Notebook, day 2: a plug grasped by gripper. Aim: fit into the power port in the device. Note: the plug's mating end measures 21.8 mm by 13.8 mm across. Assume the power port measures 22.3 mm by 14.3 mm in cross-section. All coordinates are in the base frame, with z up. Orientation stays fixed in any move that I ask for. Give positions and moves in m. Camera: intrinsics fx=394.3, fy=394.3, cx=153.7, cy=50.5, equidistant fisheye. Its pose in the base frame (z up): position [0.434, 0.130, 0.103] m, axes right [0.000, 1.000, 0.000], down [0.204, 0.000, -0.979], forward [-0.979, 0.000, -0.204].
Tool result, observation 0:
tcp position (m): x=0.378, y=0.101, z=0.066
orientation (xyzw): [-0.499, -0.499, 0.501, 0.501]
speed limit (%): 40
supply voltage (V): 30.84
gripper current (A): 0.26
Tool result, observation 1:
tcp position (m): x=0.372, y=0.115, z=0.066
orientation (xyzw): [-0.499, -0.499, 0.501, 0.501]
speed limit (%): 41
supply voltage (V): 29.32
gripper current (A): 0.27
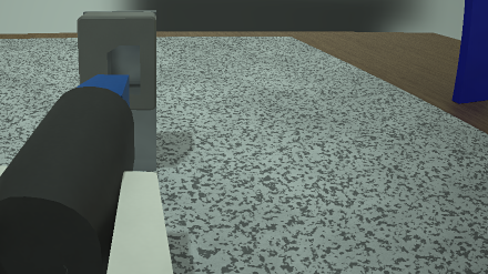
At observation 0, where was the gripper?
x=0.378, y=0.101, z=0.066
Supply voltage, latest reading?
29.32 V
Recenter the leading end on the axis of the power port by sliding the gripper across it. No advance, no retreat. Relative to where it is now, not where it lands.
x=0.000, y=0.000, z=-0.006
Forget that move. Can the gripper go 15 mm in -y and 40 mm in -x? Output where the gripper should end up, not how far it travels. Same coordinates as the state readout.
x=0.332, y=0.100, z=0.066
